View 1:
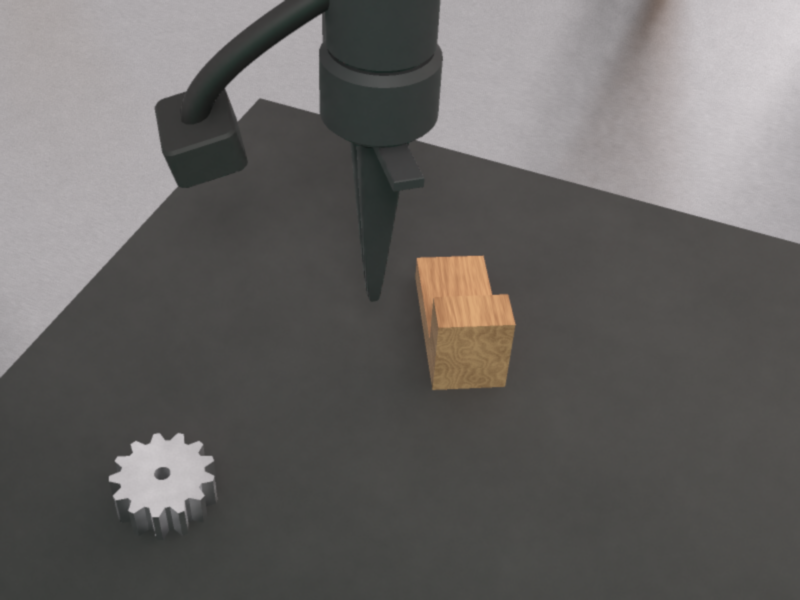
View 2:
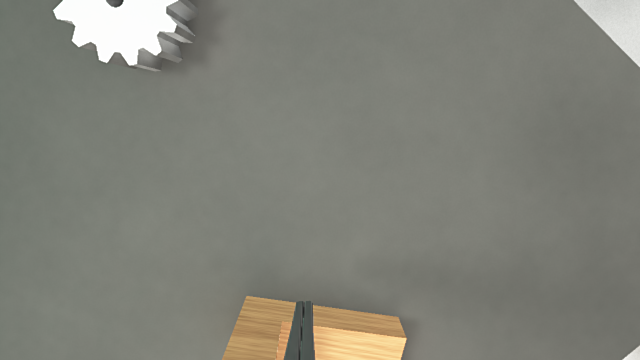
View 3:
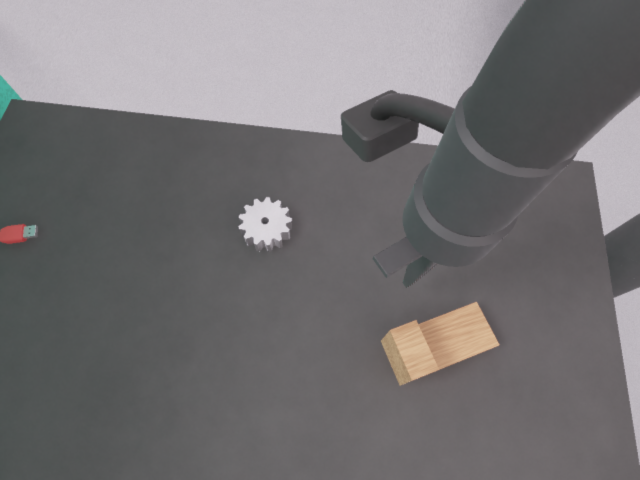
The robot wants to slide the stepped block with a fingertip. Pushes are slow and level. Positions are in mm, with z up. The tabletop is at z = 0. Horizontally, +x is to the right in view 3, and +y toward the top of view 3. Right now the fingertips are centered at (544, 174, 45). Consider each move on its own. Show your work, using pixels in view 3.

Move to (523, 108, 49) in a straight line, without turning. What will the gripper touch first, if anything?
Path of the gripper's tip: (407, 283) to (390, 358)
Height above the table: 45 mm to 49 mm
After 39 mm, a finger hits the stepped block at (398, 327).
Answer: The stepped block

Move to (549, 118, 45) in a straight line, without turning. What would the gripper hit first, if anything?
Path of the gripper's tip: (407, 283) to (418, 347)
Height above the table: 45 mm to 45 mm
After 31 mm, a finger hits the stepped block at (414, 320).
Answer: The stepped block
